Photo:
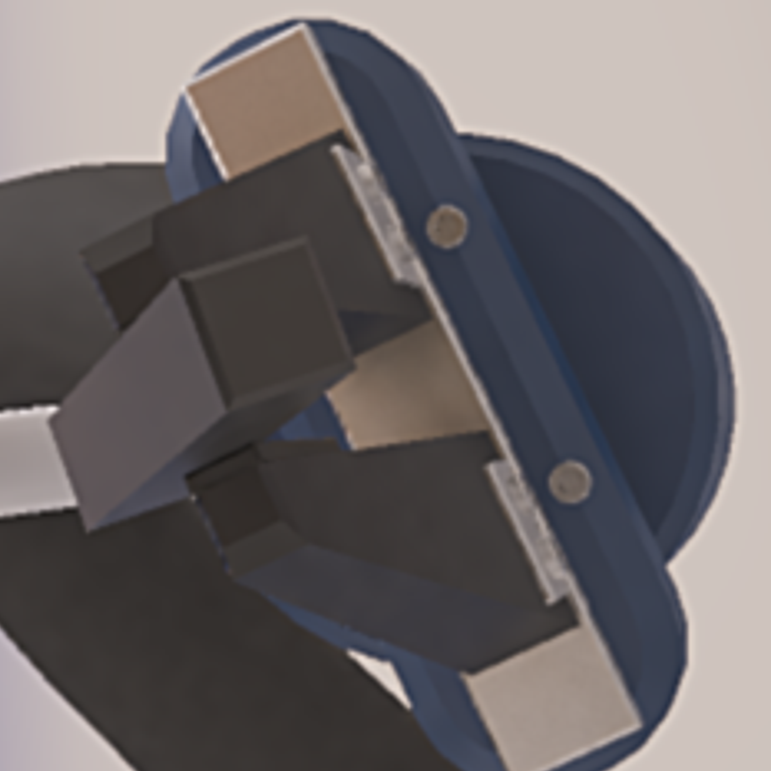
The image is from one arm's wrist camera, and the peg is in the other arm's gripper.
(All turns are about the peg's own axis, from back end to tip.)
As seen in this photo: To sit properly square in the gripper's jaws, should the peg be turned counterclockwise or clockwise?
Counterclockwise

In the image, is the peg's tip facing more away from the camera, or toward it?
Toward

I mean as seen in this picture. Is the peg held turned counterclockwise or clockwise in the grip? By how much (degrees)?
Clockwise, 4.9°

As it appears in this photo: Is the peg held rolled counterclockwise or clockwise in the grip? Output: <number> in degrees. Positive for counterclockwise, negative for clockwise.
-4.9
